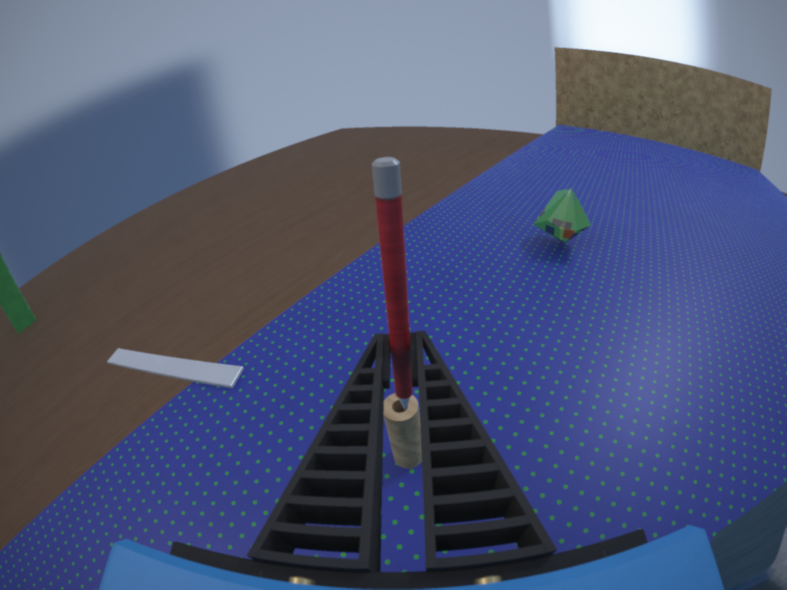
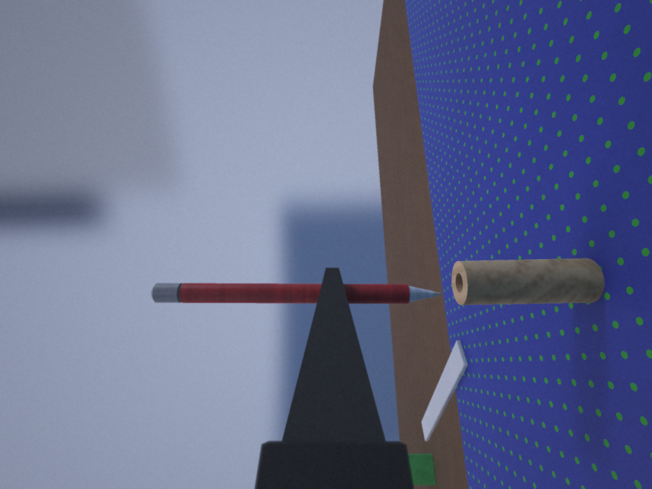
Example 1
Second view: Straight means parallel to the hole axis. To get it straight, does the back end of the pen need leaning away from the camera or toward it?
Away from the camera
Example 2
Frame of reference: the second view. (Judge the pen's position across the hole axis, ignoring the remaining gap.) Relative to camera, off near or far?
Near
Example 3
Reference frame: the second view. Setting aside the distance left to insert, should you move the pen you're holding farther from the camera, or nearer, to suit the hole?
Farther
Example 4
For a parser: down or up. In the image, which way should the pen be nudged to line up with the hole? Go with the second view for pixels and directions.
up
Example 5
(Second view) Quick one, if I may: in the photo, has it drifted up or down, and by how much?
Down, 4.2 mm
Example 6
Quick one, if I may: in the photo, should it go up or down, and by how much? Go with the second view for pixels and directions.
Up, 4.2 mm
